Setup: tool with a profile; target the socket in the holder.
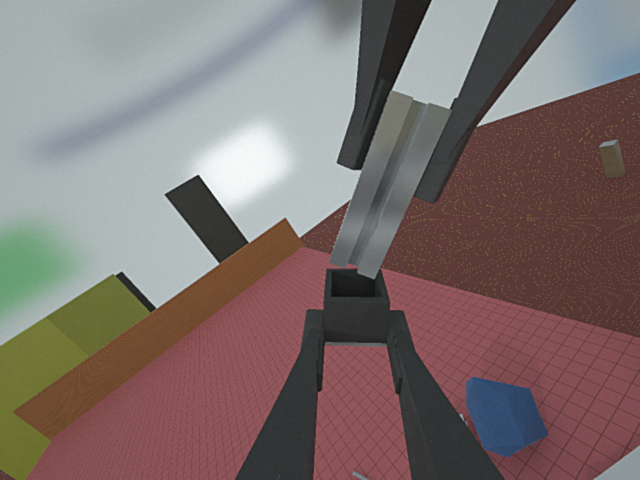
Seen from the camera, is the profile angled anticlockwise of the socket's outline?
No
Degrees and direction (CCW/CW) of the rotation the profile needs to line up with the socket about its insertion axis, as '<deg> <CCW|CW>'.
7 CCW
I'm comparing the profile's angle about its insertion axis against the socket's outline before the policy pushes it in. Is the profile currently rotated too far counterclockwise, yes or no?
No.
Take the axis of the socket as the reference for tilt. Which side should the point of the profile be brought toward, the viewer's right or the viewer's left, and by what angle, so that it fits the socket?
The viewer's right, 19°
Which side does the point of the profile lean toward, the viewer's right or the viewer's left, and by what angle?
The viewer's left, 19°
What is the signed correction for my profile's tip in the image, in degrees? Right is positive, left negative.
19°
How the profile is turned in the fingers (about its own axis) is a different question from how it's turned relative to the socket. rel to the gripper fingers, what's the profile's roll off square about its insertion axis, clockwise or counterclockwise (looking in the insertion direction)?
counterclockwise
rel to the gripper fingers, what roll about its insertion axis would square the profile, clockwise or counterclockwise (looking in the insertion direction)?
clockwise
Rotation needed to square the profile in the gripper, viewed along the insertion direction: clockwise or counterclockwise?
Clockwise
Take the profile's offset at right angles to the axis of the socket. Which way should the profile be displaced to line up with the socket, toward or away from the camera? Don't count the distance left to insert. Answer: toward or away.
toward
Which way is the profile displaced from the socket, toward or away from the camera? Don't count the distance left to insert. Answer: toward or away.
away
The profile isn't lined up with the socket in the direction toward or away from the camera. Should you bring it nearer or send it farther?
Nearer
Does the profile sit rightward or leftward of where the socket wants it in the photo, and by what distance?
Leftward, 1.0 mm
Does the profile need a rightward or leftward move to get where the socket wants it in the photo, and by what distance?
Rightward, 1.0 mm
